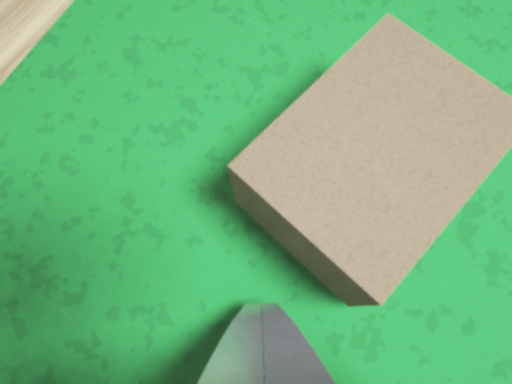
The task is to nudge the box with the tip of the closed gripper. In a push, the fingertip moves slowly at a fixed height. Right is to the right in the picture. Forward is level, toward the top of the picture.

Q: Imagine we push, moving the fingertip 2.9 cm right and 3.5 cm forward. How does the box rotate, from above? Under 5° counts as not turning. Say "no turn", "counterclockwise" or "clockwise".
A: no turn

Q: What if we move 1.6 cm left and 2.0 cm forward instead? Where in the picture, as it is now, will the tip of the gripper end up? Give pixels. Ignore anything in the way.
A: [222, 256]

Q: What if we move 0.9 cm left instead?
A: [237, 308]

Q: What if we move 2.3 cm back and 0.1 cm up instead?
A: [261, 373]
